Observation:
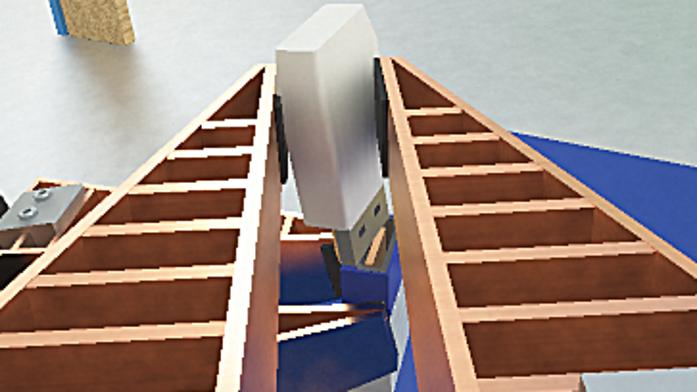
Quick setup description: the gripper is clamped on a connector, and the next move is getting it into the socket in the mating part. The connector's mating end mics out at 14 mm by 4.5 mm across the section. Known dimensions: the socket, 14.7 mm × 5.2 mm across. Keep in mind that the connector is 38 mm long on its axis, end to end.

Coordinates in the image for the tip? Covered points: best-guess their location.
(361, 239)
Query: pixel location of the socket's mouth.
(375, 241)
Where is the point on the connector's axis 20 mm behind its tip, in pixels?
(341, 135)
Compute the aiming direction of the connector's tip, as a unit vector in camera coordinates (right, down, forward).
[0.17, 0.87, 0.46]
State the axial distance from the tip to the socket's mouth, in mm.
8.9
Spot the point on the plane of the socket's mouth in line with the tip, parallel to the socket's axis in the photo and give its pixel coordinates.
(363, 282)
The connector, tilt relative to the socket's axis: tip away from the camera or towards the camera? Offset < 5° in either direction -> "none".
none
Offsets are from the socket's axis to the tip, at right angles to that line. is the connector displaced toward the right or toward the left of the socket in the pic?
toward the left
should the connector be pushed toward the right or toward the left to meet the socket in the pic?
toward the right
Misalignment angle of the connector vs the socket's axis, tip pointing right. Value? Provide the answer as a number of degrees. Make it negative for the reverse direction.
+7
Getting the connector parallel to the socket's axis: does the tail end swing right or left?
right
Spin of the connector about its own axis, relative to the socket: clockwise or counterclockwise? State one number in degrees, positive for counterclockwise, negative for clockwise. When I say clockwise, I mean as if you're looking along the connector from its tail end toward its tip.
-11
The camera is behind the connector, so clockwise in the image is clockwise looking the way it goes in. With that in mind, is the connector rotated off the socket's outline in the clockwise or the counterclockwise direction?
It's rotated off in the clockwise direction.
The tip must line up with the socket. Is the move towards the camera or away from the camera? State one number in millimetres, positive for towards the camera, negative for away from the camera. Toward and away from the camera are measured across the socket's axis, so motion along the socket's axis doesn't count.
-11.4
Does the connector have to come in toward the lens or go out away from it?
out
